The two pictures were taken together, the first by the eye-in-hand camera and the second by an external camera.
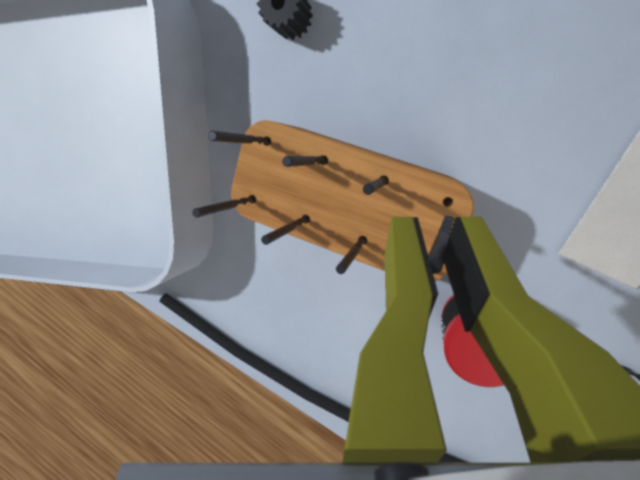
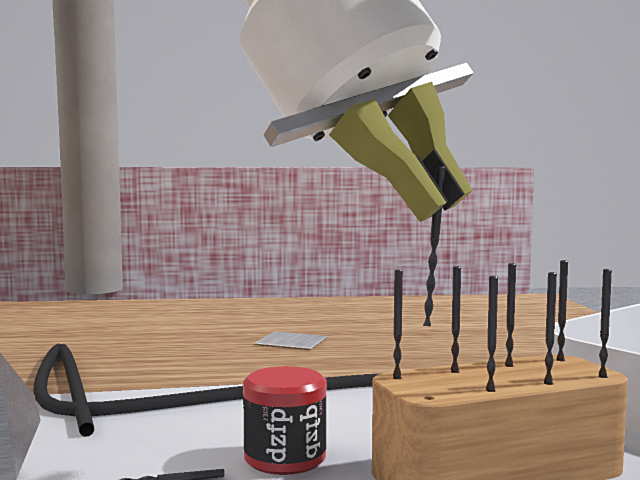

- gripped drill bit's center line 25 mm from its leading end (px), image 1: (444, 232)
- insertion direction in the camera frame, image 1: [0.27, -0.21, 0.94]
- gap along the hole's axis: 26.5 mm

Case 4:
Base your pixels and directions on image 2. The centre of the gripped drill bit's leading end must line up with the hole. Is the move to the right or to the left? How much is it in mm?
1.2 mm right

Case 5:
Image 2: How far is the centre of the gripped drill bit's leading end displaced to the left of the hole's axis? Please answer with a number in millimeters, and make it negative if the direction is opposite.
1.2
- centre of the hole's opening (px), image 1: (448, 202)
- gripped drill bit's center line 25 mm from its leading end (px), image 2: (433, 258)
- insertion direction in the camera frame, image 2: [0.00, 0.99, 0.11]
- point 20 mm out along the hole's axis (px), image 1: (451, 208)

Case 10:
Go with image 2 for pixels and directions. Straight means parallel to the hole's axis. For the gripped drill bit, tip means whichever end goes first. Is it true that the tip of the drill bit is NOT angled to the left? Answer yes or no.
no
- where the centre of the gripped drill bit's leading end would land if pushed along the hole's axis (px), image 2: (425, 395)

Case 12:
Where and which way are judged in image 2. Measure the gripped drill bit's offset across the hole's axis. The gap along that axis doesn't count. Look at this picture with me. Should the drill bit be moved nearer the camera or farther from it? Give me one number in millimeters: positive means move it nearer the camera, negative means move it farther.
+2.3 mm
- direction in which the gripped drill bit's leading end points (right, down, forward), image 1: [0.36, -0.20, 0.91]
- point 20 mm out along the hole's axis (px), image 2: (429, 344)

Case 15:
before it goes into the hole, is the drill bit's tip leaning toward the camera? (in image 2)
yes

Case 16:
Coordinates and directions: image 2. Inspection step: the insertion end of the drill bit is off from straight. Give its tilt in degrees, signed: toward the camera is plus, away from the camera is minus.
4.2°
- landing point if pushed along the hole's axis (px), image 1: (445, 208)
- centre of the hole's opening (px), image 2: (428, 397)
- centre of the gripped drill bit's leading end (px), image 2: (427, 325)
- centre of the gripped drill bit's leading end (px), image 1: (449, 218)

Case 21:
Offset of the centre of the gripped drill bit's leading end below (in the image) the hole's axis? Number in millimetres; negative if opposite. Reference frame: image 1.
2.4

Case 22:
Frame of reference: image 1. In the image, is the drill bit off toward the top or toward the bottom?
Bottom
